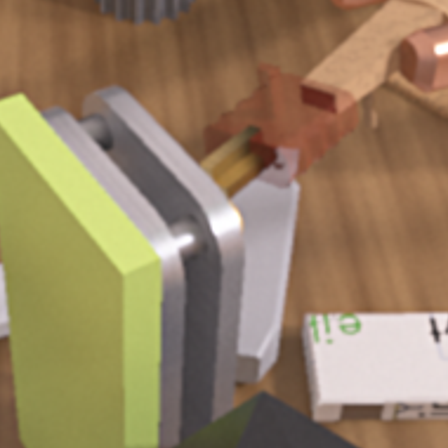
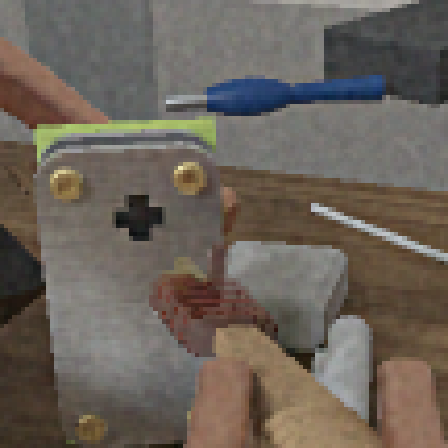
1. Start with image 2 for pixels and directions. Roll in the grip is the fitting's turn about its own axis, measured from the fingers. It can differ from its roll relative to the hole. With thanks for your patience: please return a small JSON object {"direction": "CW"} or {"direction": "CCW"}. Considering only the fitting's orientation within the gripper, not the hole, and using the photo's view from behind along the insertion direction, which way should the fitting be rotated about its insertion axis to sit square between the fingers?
{"direction": "CCW"}

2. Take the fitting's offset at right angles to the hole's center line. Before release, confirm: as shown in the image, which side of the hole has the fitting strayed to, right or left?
Right

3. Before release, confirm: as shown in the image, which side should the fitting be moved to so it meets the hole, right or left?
Left

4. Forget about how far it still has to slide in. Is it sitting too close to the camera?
No

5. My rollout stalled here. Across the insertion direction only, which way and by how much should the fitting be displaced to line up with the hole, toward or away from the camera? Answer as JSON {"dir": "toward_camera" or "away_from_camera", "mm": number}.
{"dir": "toward_camera", "mm": 7}

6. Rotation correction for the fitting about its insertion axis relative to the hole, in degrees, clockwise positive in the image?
-12

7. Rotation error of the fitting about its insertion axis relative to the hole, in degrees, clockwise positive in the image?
+12

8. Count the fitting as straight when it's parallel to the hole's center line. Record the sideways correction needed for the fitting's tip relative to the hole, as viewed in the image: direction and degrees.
Right, 17°
